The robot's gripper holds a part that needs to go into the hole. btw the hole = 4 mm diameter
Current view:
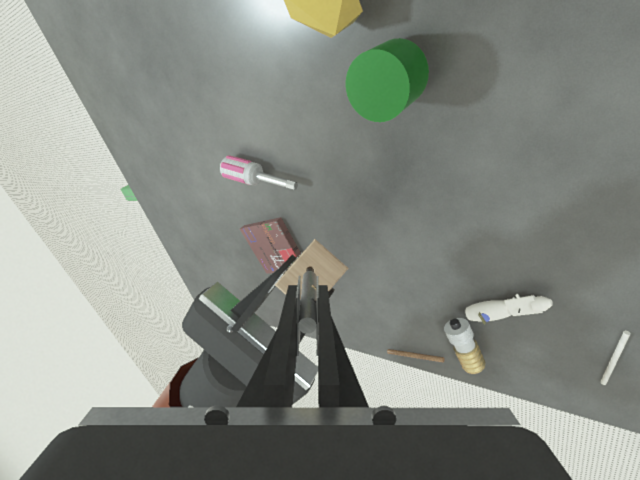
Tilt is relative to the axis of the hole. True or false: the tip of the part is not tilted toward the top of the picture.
False
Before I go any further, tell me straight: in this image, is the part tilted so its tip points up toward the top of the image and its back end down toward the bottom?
Yes
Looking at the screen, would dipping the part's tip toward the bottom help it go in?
Yes
